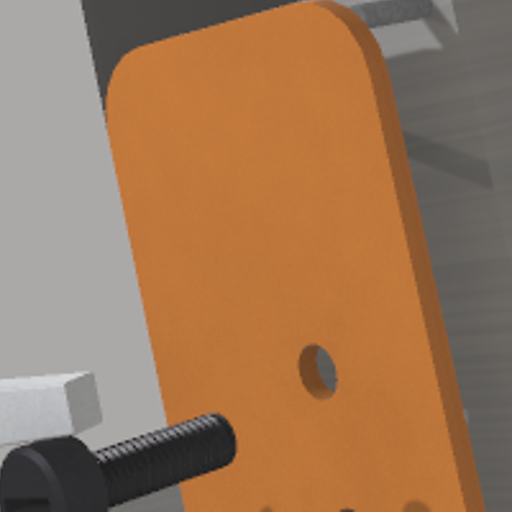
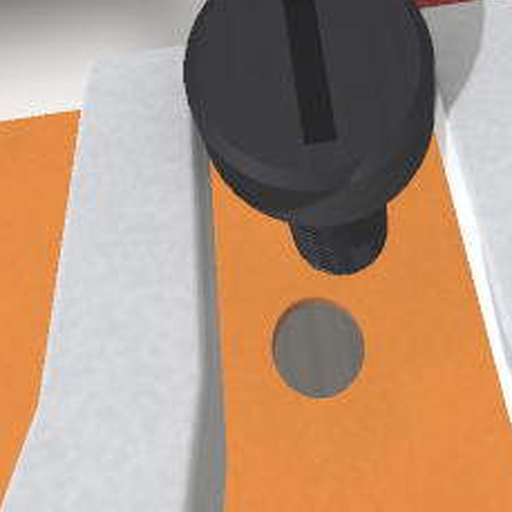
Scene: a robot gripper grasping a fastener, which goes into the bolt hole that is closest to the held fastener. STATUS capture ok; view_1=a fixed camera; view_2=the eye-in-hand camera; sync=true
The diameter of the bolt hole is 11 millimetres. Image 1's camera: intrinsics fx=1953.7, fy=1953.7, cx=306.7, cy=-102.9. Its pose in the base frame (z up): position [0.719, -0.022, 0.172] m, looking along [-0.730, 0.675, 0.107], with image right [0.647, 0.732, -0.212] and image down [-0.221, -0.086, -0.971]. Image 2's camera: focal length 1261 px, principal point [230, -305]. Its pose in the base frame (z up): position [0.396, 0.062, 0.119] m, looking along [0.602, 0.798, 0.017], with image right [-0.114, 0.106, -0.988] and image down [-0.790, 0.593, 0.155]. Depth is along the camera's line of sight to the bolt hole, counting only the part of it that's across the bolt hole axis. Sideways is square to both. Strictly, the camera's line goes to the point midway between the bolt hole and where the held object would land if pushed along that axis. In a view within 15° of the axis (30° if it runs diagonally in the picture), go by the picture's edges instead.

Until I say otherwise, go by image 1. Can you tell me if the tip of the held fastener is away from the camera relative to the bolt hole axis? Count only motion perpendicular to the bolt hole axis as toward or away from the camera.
No

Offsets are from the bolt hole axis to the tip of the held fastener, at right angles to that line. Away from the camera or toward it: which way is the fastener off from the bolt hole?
toward

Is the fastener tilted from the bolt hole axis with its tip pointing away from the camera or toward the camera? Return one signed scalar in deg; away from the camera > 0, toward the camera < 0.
2

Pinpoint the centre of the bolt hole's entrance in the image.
[317, 372]

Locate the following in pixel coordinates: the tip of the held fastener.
[219, 439]

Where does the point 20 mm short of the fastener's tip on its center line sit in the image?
[134, 468]

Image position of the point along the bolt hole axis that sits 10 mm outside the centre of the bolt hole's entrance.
[279, 385]

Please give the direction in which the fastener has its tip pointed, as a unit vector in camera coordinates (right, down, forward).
[0.71, -0.06, 0.70]

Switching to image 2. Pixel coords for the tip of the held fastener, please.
[340, 225]

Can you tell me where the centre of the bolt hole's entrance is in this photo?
[318, 345]

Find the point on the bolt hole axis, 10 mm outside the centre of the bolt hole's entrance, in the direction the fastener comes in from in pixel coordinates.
[313, 329]

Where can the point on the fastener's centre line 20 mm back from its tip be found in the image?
[327, 159]

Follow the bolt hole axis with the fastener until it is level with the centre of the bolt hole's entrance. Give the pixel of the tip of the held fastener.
[349, 290]

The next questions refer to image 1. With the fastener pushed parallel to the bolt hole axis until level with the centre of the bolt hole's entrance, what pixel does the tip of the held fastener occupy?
[341, 395]

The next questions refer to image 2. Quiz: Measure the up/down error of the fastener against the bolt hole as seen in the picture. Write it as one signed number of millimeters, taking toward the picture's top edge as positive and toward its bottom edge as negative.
+5.9 mm
